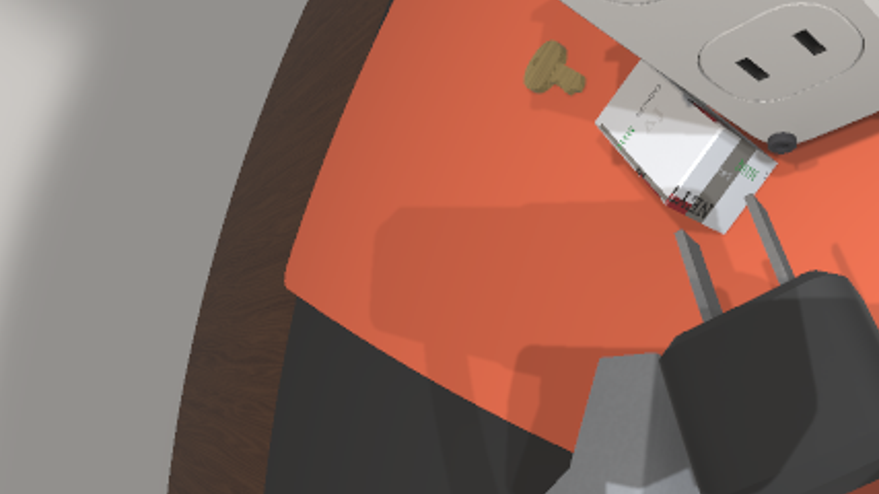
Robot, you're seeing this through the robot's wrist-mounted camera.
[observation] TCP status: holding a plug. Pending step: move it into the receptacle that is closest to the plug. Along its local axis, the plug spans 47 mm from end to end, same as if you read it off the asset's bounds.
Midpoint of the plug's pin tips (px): (720, 220)
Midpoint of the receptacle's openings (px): (780, 56)
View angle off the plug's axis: 56 deg
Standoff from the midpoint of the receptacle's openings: 31.6 mm
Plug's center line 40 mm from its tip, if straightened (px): (731, 470)
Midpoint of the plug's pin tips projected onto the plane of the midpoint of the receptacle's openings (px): (716, 65)
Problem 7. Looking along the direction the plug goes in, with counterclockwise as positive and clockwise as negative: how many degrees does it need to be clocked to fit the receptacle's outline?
15°
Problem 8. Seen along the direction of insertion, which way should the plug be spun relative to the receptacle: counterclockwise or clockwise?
It should be spun counterclockwise.
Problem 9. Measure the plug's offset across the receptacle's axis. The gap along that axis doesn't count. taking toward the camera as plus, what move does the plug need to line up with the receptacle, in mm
+1.7 mm
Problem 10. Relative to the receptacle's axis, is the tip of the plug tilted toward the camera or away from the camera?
Away
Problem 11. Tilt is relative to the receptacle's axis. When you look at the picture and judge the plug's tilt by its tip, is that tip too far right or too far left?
The tip is too far left.
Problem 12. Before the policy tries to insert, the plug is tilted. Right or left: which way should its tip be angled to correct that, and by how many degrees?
Right, 16 degrees
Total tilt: 18 deg
